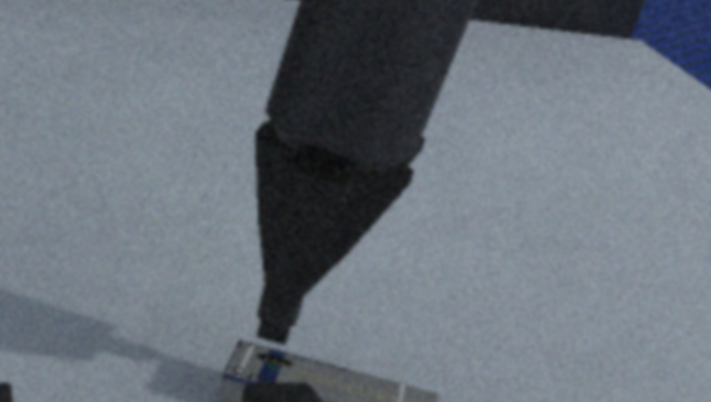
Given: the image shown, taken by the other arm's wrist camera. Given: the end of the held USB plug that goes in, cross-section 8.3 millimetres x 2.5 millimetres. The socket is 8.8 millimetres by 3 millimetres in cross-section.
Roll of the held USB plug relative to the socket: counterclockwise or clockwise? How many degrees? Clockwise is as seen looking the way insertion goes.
Unclear from this view: somewhere between 27° clockwise and 10° counterclockwise. I'd look again from closer, or from another side.
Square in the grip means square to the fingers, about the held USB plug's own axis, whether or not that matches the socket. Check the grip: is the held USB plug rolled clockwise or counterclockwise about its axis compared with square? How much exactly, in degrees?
Hard to tell from this view: probably between 30° clockwise and 7° counterclockwise. A closer look or another angle would help.
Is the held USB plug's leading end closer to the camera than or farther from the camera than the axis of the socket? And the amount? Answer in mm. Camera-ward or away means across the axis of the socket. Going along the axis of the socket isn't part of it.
Farther, 7.4 mm
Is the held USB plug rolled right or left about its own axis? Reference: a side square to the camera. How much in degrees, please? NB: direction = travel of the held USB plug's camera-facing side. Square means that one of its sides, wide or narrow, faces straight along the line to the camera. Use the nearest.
Unclear from this view: somewhere between 19° left and 18° right. I'd look again from closer, or from another side.
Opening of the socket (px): [274, 359]
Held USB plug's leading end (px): [271, 340]
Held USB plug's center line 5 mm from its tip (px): [275, 323]
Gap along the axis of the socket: 1.4 mm
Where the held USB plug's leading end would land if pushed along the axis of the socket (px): [270, 344]
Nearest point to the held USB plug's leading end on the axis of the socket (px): [275, 355]
